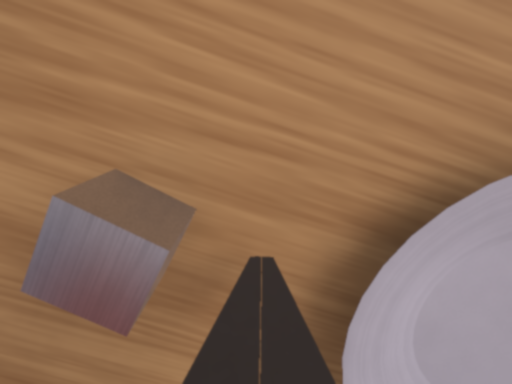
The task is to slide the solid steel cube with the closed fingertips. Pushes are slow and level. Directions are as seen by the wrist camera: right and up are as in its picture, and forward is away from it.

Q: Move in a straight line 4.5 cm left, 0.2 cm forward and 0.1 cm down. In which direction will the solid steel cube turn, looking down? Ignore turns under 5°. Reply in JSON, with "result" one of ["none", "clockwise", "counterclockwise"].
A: {"result": "clockwise"}

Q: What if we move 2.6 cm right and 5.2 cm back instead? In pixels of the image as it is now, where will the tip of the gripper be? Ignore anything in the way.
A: (381, 320)
